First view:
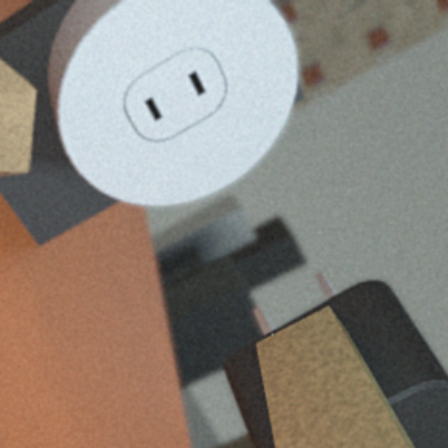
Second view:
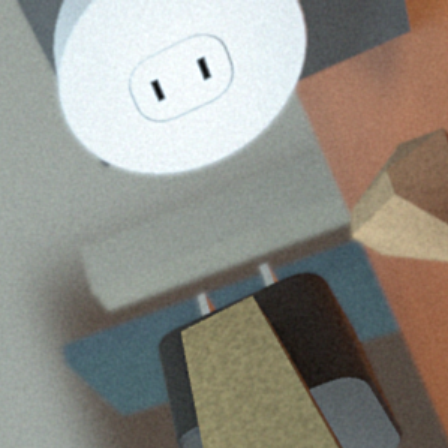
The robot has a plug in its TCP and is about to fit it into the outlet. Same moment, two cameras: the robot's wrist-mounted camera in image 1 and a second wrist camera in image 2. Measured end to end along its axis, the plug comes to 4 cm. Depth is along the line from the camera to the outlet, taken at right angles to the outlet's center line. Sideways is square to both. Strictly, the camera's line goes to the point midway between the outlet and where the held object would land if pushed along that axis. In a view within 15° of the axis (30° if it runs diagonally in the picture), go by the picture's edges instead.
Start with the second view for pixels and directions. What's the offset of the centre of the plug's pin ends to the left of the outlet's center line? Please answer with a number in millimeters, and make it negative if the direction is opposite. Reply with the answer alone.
2.2
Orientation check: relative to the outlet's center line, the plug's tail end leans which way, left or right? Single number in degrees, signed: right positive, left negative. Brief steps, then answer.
Tip at (237, 288)
10 mm back along its center line: (248, 322)
If it were straight, that would be at (248, 323)
The difference has a component of 0.6 px right
At about 5.68 px/mm, that's 0.6 / 5.68 = 0.1 mm
Its tail end leans asin(0.1 / 10) = 1° that way, so its tip points left
Answer: 1
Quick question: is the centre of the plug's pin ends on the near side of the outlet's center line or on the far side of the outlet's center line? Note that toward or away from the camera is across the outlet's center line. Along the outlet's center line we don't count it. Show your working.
The second view: tip at (237, 288), outlet at (180, 79)
The first view: tip at (292, 298), outlet at (175, 96)
Let g be the gap along the axis, d the offset away from the second view's camera, and s the offset to the right in the second view
s ≈ -2.2 mm
In the second view it looks 41.6 mm out along the axis: 0.51 g + 0.86 d + 0.01 s = 41.6
In the first view it looks 44.4 mm out along the axis: 0.48 g - 0.87 d - 0.06 s = 44.4
Solving: g = 86.7 mm, d = -3.0 mm
Answer: near side
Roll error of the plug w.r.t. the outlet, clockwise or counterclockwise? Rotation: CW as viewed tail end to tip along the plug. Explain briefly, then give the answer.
Across its tip, its midline runs from (203, 304) to (272, 271)
Matched to the outlet, that would run from (201, 301) to (274, 274)
So it's rolled about 7° counterclockwise
Answer: counterclockwise
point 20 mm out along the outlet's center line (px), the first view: (193, 131)
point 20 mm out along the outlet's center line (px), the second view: (193, 118)
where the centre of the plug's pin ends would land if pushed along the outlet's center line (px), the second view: (169, 73)
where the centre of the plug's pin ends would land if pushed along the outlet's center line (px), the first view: (186, 102)
